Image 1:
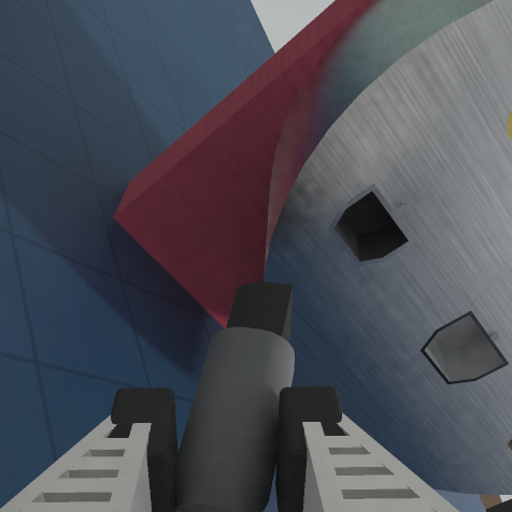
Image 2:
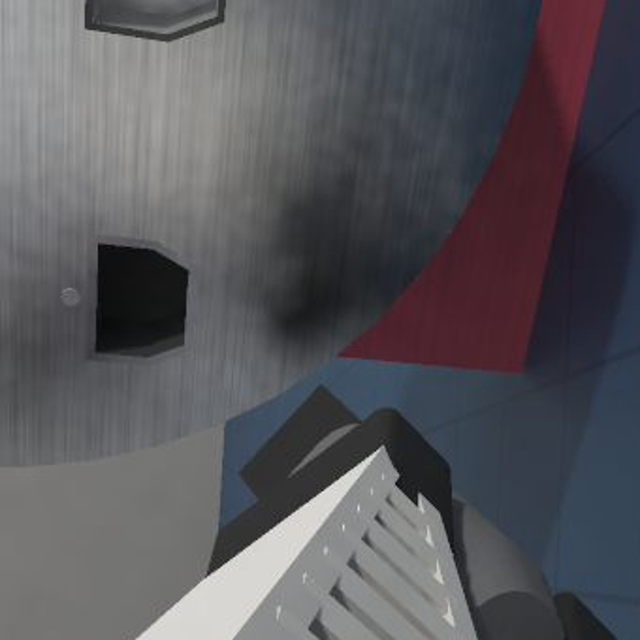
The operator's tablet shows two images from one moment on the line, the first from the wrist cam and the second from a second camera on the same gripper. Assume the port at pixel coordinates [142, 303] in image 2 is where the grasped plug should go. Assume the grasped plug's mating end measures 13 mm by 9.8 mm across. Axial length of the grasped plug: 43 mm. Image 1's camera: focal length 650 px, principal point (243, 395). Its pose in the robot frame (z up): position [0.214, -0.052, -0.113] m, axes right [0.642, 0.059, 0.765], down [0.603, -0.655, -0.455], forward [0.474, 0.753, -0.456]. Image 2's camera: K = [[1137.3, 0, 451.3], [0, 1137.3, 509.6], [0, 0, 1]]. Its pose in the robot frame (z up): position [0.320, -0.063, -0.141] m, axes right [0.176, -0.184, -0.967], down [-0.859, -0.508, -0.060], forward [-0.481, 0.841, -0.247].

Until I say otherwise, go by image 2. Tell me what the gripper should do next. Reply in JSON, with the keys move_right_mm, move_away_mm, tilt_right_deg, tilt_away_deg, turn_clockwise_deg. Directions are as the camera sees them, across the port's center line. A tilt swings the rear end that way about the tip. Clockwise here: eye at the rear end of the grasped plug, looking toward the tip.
{"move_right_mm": -17.8, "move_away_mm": -10.1, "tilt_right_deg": -16, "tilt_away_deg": 4, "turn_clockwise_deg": -40}
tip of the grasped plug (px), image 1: (265, 305)
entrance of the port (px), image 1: (368, 231)
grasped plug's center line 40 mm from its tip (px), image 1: (217, 503)
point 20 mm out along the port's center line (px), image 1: (378, 284)
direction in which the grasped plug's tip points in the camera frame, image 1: [0.19, -0.81, 0.56]
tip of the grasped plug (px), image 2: (308, 453)
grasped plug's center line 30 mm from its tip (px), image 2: (427, 582)
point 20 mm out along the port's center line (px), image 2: (132, 374)
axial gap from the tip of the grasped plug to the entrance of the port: 18.8 mm
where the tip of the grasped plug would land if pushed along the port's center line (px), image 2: (296, 381)
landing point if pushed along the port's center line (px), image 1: (268, 255)
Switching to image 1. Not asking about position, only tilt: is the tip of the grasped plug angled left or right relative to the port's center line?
right
